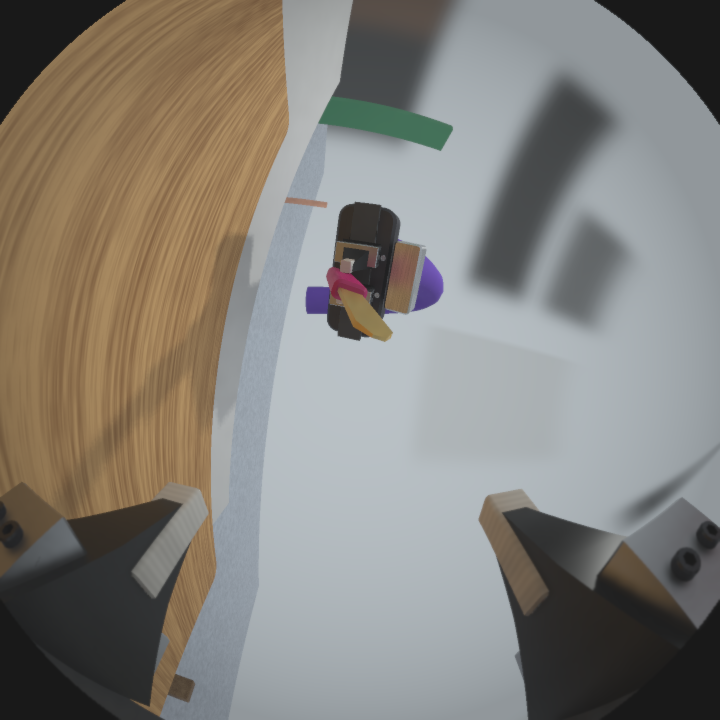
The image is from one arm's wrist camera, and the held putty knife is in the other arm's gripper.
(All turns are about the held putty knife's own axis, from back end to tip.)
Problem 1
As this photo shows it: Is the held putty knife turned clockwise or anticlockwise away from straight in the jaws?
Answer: Clockwise

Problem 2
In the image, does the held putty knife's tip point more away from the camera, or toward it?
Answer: Toward
